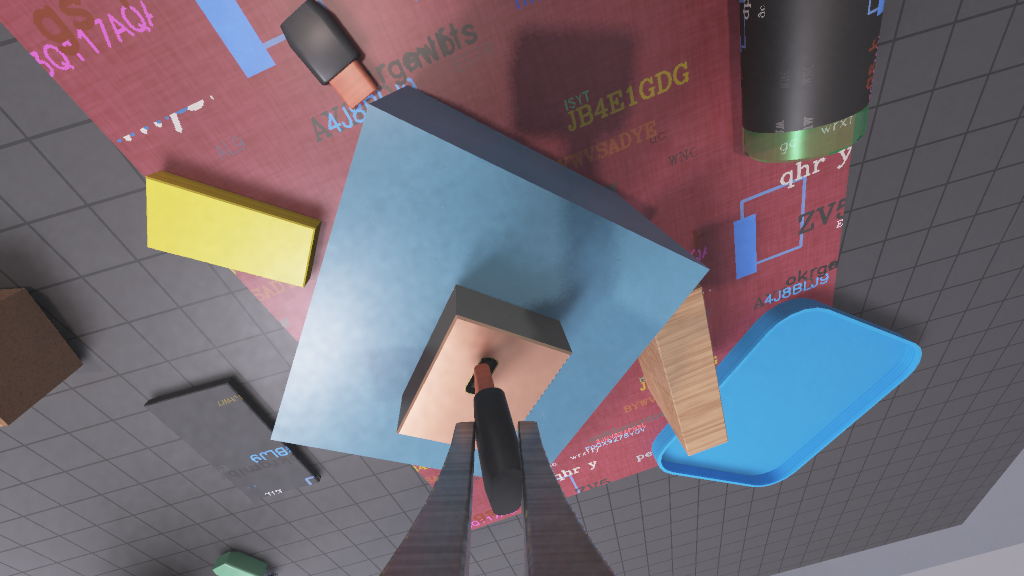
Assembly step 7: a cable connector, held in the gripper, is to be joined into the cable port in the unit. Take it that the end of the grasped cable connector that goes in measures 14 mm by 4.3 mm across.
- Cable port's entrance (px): (481, 376)
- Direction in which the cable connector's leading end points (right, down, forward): [-0.23, -0.49, 0.84]
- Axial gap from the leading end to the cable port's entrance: 2.2 mm
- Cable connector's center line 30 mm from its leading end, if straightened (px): (490, 481)
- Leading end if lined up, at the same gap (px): (481, 381)
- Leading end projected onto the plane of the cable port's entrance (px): (481, 376)

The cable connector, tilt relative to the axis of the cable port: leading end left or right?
Left

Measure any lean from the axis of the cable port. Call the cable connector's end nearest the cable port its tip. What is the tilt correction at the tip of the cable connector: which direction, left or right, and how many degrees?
Right, 5.7°

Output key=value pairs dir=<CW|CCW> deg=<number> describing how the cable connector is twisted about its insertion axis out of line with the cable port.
dir=CCW deg=25.7

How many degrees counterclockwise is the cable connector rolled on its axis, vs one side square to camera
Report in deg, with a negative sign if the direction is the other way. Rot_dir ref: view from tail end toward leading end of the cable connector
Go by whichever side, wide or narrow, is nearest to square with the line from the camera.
-8.1

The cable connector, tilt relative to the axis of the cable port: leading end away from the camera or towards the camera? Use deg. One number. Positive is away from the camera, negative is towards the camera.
0.7

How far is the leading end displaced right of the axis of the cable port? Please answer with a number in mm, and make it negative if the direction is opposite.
0.1

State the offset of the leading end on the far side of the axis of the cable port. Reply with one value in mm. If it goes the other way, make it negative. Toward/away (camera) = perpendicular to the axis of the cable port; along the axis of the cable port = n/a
0.0

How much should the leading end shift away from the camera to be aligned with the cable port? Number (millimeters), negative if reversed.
0.0
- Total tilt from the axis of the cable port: 5.7°
